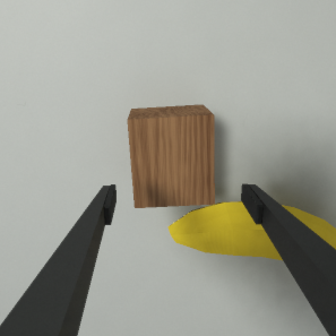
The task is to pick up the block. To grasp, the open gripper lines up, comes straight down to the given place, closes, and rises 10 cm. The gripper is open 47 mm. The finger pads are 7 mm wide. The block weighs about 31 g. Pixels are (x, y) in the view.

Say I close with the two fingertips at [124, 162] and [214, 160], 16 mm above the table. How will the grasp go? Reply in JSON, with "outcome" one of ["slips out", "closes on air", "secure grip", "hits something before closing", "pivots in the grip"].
{"outcome": "secure grip"}
